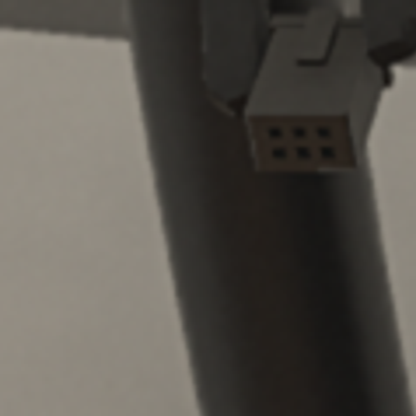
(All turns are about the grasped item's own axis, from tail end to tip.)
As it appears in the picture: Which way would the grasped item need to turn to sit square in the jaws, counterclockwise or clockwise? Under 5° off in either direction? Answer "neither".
counterclockwise
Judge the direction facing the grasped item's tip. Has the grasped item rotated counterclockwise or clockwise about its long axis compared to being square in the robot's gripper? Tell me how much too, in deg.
clockwise, 19°
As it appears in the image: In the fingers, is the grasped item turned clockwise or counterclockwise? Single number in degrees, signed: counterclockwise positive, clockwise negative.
-19
